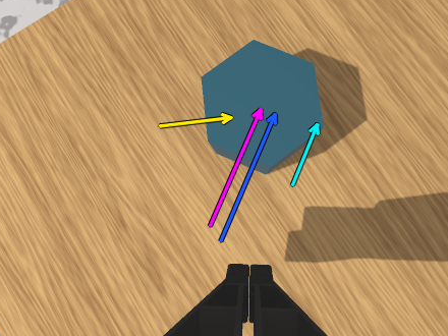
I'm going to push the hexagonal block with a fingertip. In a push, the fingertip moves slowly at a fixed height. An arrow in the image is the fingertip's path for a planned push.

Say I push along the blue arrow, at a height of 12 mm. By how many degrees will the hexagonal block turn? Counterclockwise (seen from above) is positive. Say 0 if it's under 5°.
29

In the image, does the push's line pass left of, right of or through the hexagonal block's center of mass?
Right of it

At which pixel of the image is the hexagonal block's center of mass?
[260, 113]

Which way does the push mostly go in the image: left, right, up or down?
up
